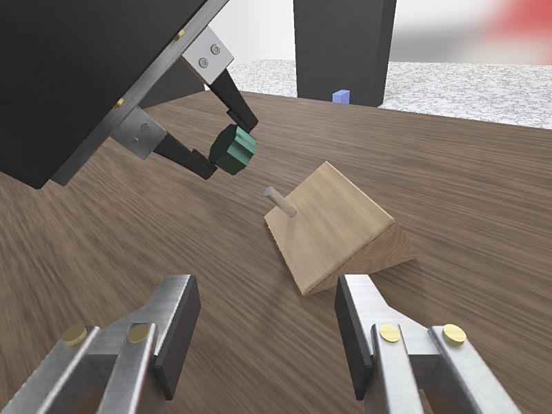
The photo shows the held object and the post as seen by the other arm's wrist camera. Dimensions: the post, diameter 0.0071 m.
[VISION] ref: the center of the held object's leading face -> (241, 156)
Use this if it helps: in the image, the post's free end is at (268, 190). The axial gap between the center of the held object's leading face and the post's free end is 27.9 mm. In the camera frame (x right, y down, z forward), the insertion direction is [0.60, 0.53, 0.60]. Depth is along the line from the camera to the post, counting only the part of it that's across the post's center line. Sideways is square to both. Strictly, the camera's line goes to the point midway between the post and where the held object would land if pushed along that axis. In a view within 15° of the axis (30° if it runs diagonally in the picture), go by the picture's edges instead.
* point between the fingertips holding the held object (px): (232, 150)
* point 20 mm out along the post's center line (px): (247, 171)
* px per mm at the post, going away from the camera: 0.9
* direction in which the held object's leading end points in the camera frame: [0.67, 0.43, 0.60]
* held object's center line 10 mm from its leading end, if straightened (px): (229, 144)
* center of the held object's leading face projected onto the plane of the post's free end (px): (271, 185)
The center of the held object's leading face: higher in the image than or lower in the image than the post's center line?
higher
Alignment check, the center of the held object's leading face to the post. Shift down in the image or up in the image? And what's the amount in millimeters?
4.0 mm down
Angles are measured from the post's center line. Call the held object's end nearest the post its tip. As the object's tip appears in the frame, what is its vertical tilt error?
Tip tilted up
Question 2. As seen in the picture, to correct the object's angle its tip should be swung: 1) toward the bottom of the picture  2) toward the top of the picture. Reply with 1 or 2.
1
